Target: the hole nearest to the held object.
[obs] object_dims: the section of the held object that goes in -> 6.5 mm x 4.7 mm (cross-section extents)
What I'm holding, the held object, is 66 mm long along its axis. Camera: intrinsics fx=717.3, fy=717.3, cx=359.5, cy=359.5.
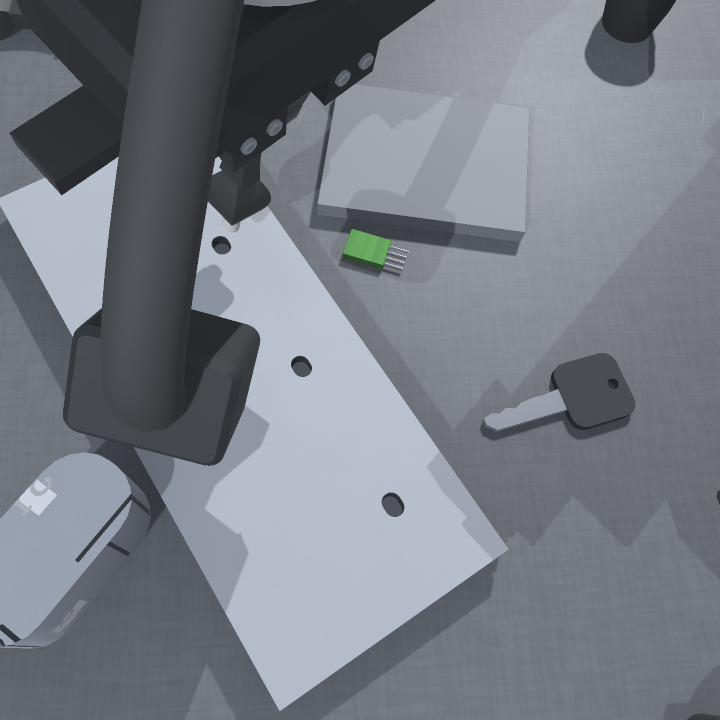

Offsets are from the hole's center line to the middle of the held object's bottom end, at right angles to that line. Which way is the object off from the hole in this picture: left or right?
right

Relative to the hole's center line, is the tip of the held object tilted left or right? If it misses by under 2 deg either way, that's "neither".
Left

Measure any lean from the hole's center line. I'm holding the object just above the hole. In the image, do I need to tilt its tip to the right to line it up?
Yes

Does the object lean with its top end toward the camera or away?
away

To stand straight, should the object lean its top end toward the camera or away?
toward

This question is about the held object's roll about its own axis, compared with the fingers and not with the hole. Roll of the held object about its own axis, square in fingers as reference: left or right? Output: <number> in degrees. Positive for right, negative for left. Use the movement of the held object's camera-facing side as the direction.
0

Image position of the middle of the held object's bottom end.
[230, 225]

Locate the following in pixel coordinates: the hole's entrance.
[221, 245]

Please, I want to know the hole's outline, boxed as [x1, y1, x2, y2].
[212, 236, 230, 253]

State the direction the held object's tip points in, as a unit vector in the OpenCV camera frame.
[-0.26, 0.50, 0.83]

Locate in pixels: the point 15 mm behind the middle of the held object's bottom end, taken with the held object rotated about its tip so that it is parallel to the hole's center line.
[225, 199]

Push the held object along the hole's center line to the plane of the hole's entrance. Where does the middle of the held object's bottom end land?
[234, 244]

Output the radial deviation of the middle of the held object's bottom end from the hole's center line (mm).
5
